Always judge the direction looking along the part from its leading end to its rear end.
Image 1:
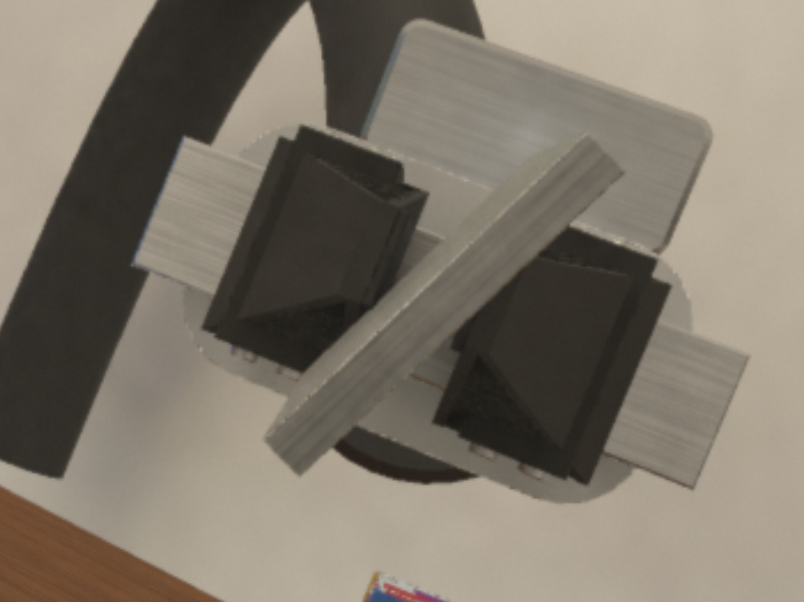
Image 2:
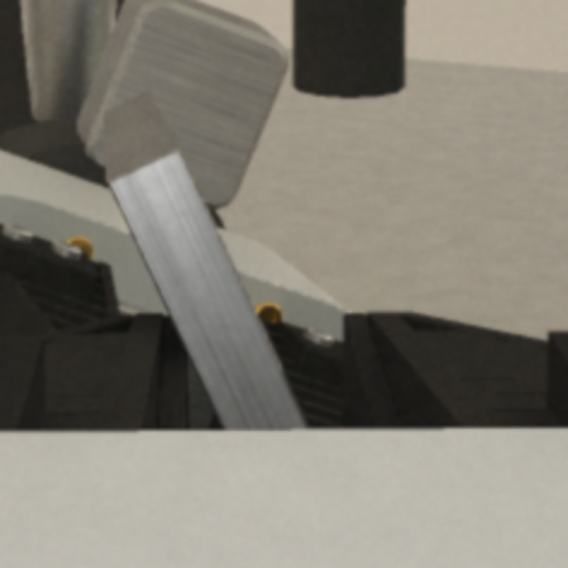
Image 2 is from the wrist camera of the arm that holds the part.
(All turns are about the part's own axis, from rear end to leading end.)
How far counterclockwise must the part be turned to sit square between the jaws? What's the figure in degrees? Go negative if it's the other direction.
+24
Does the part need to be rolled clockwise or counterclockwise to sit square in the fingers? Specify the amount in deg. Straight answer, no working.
counterclockwise, 24°
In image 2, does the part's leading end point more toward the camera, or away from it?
away
